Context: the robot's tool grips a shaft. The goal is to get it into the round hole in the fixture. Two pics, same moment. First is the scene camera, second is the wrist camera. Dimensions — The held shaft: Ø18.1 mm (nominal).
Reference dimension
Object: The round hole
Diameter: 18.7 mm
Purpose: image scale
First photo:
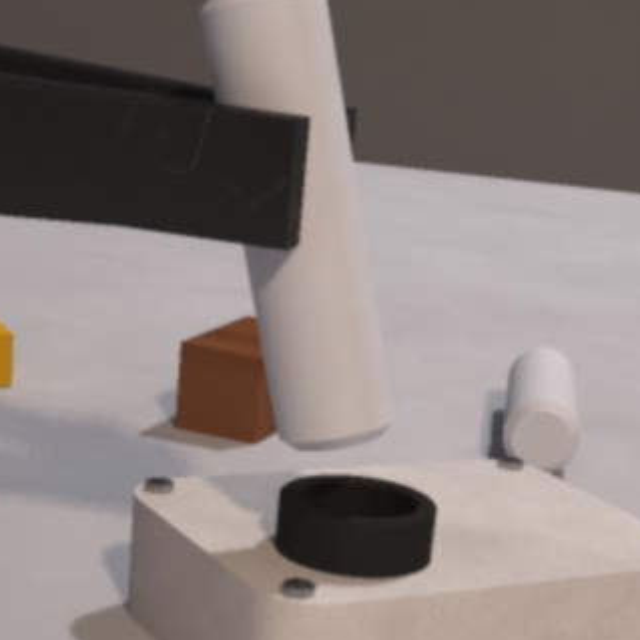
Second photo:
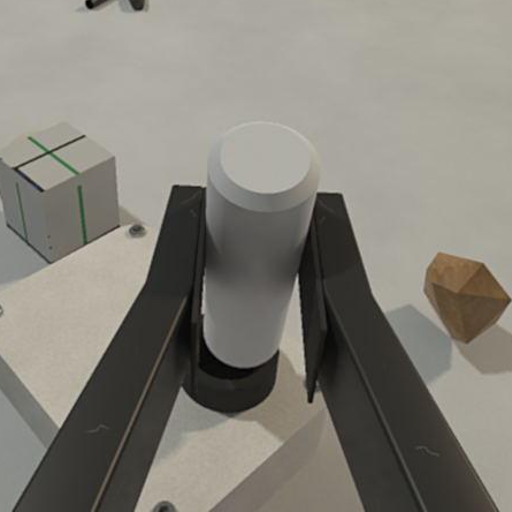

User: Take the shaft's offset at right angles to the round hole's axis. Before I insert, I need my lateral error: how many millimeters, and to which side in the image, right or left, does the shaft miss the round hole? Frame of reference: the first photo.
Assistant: 4 mm, left
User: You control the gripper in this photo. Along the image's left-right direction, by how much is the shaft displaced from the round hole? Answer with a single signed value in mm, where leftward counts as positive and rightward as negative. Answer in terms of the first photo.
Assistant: +4 mm
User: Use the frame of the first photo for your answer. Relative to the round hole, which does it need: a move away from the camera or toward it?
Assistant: away
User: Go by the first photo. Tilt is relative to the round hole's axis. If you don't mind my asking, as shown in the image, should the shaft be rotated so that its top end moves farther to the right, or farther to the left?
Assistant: Its top end should move 16° farther to the right.
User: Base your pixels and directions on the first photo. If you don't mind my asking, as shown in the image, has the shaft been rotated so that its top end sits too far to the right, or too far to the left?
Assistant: Its top end sits 16° too far to the left.
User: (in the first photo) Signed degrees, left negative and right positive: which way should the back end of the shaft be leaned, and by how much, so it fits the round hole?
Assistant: +16°
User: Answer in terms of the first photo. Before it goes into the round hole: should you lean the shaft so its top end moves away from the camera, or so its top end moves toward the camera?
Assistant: toward
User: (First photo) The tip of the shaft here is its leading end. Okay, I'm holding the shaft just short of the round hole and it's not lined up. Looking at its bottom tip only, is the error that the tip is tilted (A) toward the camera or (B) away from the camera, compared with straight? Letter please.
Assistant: A
